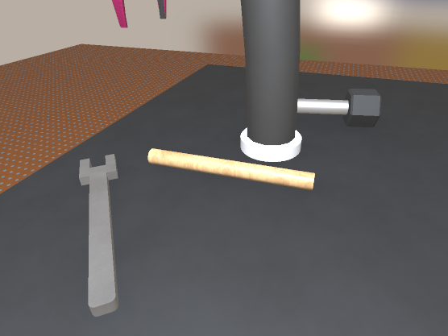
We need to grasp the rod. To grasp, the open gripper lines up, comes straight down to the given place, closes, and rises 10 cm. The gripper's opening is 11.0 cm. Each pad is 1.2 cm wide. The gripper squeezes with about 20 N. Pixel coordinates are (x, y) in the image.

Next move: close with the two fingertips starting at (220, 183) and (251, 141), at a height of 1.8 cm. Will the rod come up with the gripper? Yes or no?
No
